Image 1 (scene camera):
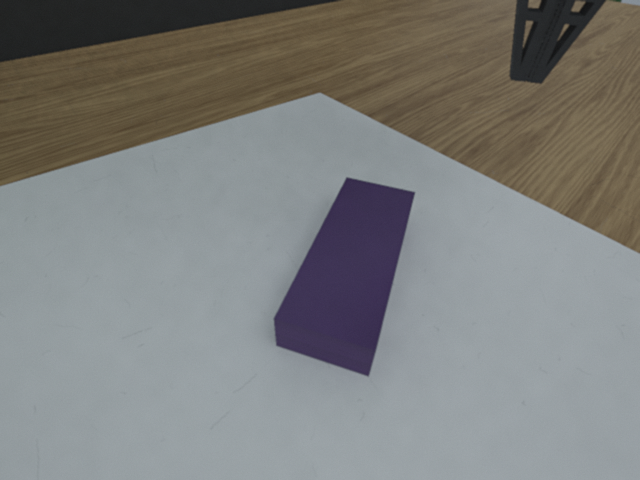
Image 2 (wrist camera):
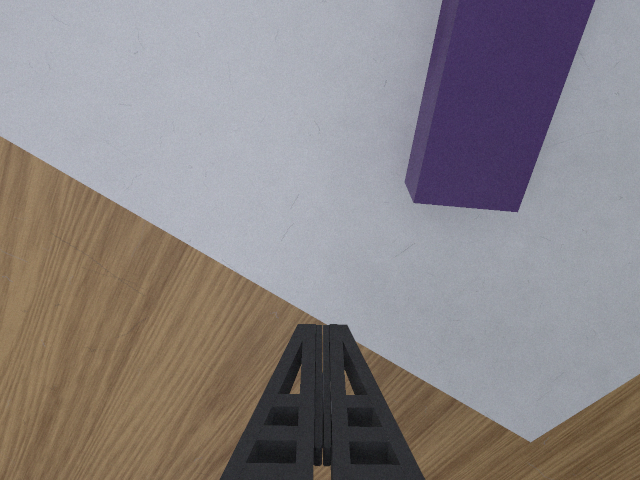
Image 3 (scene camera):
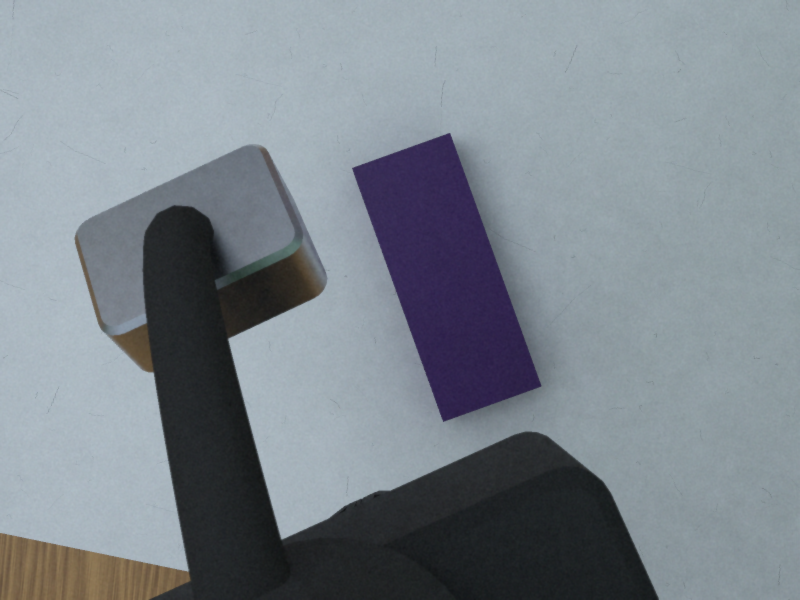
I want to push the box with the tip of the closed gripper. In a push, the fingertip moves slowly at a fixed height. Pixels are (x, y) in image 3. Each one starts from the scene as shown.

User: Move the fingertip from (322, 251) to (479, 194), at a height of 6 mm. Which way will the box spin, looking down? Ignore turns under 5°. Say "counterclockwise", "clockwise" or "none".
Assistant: clockwise

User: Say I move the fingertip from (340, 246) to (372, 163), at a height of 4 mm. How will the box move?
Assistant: It slides, and turns clockwise by about 15° (seen from above).

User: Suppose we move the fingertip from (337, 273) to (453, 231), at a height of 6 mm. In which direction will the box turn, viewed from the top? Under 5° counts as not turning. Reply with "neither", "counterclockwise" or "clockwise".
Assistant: clockwise

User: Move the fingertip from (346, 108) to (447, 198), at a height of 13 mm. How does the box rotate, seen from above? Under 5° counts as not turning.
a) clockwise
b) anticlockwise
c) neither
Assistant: a

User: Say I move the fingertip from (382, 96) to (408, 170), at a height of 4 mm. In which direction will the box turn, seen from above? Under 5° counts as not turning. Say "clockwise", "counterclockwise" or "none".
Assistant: none

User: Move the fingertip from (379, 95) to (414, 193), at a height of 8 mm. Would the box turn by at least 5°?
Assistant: No
